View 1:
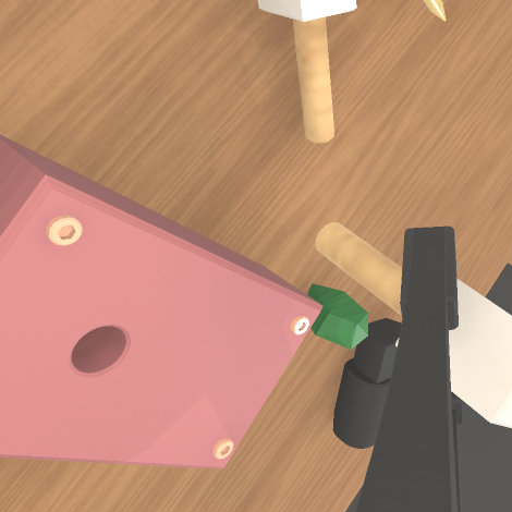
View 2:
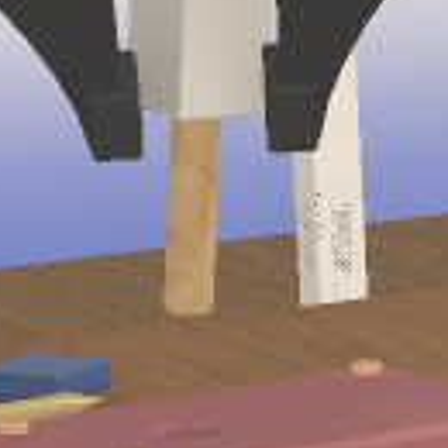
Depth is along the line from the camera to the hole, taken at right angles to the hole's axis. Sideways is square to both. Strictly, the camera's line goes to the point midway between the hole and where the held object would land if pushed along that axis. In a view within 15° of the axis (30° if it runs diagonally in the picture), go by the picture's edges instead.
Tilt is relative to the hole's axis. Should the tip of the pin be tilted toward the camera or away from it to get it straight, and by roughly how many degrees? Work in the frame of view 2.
Toward the camera, 3.1°
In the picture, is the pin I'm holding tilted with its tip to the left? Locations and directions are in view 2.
Yes
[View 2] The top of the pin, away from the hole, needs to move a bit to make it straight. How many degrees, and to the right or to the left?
5.3° to the left
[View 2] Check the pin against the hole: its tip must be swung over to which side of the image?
Right
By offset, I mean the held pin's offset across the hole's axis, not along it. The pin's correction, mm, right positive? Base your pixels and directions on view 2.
-1.1 mm
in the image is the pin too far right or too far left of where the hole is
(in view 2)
too far right
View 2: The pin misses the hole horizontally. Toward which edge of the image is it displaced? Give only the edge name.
right
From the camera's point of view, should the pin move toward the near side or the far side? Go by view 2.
Toward the near side.
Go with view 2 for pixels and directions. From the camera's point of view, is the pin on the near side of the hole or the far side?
The far side.
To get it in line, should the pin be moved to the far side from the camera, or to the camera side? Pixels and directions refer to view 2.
To the camera side, 39.9 mm.
